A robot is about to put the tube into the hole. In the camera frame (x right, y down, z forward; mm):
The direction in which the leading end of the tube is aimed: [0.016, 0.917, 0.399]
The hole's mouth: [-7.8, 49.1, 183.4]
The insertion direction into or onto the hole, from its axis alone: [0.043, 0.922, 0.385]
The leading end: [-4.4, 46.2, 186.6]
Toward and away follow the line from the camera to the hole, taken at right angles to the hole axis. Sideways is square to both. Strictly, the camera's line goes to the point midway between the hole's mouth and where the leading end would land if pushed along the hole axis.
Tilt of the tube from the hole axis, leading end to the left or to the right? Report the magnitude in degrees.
Left, 1°
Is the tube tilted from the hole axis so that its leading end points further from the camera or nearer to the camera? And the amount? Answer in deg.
Further, 1°
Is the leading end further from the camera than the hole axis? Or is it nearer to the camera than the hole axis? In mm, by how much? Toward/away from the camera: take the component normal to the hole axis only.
Further, 3.8 mm
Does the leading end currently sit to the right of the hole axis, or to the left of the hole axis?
Right
